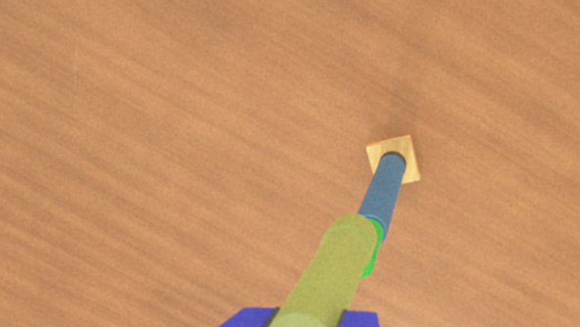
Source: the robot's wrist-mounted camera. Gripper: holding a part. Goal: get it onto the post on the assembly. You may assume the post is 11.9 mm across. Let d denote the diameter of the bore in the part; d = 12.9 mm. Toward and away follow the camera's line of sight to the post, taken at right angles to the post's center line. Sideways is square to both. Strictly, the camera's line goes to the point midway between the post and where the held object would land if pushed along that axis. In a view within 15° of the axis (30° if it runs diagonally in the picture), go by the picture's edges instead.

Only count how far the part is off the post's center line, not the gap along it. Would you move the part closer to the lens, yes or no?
No
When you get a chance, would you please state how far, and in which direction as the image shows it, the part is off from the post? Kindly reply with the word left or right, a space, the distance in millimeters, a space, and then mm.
left 5.1 mm
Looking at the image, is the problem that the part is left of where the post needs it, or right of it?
It's left of it.
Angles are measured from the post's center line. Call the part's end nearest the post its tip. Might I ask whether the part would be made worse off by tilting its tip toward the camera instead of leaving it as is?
No
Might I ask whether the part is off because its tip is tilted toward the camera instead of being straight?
No
